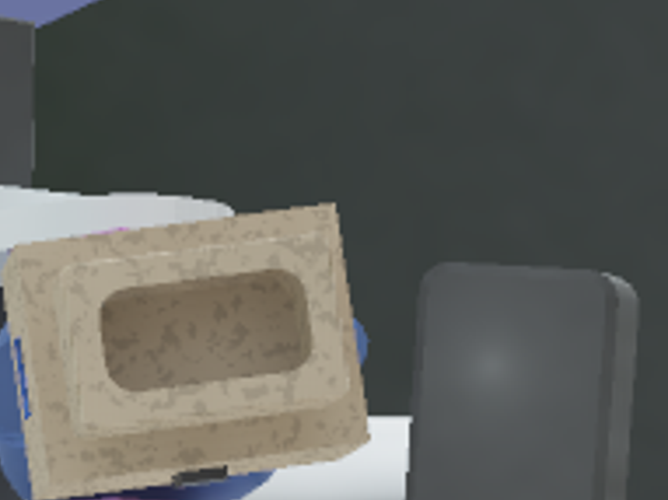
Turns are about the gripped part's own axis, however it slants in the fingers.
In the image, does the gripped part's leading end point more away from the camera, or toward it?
toward
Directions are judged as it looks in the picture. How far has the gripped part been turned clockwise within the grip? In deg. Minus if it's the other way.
-9
